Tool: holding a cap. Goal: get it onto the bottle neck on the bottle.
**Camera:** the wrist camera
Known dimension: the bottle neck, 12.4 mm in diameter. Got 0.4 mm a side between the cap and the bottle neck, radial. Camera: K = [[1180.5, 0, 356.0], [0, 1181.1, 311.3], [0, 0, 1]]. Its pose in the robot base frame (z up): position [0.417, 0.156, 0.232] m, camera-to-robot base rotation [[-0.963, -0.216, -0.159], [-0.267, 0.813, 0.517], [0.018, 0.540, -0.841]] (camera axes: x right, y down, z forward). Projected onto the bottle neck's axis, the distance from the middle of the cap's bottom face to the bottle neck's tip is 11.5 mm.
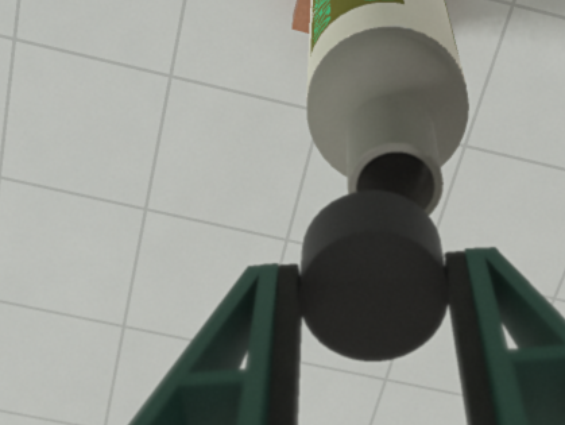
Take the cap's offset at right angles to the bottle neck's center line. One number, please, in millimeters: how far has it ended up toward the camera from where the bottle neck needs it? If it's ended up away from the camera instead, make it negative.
-2.9 mm
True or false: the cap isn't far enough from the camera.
False
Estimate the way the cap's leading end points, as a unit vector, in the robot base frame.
[-0.02, 0.04, -1.00]
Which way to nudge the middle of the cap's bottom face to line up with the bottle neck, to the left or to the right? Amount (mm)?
3.6 mm right
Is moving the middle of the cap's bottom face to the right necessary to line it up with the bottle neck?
Yes
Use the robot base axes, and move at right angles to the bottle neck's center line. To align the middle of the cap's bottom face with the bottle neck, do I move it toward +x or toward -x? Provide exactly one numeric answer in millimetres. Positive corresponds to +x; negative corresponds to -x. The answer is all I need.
-2.4
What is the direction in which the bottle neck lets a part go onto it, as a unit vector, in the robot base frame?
[0.00, 0.00, -1.00]
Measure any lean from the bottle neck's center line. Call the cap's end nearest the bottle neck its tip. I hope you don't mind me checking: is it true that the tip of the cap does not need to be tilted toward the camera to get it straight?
No
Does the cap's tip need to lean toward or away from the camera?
It needs to lean toward the camera.
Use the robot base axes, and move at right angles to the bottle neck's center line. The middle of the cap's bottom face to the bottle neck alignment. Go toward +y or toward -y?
-y
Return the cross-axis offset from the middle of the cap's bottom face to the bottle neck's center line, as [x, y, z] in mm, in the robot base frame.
[-2.4, -3.9, 0.0]
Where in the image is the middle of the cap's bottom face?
(371, 253)
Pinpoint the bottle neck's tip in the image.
(395, 187)
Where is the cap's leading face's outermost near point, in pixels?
(366, 189)
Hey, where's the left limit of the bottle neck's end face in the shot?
(347, 191)
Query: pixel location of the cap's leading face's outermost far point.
(376, 313)
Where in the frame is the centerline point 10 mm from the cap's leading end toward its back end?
(373, 293)
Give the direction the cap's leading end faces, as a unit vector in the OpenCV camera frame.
[-0.01, -0.50, 0.86]
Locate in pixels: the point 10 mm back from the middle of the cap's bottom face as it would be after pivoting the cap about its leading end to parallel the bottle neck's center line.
(374, 296)
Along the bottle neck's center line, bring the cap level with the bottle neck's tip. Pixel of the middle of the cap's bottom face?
(369, 209)
